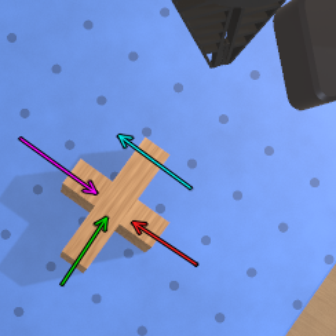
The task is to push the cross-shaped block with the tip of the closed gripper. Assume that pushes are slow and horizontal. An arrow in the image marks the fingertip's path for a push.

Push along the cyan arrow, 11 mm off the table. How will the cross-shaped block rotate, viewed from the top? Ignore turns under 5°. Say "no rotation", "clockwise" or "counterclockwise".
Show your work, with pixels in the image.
The push goes from (190, 188) to (119, 135).
In the image, it goes mostly left.
The center of mass is at (113, 206).
The push's line passes above the center of mass.
Pushing left, above the center of mass, turns it counterclockwise.
Answer: counterclockwise
